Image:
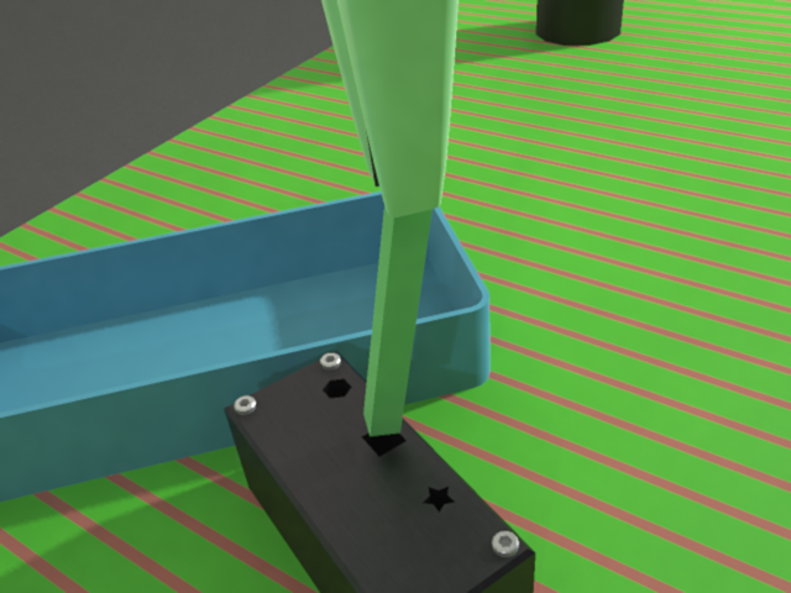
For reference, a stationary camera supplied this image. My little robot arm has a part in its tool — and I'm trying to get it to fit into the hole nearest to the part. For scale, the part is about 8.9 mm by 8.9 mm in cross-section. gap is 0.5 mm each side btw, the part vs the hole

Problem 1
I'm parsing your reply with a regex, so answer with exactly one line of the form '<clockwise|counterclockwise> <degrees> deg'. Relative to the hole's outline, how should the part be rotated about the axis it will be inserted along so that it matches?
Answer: counterclockwise 21 deg

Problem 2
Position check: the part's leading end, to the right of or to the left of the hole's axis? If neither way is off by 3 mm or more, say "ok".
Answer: ok
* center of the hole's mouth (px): (383, 438)
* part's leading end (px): (381, 423)
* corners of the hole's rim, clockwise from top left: (361, 436), (388, 421), (406, 440), (379, 457)
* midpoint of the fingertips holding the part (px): (403, 191)
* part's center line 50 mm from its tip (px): (398, 284)
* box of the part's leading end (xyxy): [363, 410, 400, 436]
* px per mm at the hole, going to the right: 3.4
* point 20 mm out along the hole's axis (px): (377, 391)
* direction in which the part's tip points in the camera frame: [-0.10, 0.80, 0.59]
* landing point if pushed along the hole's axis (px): (383, 438)
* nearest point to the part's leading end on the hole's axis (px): (381, 423)
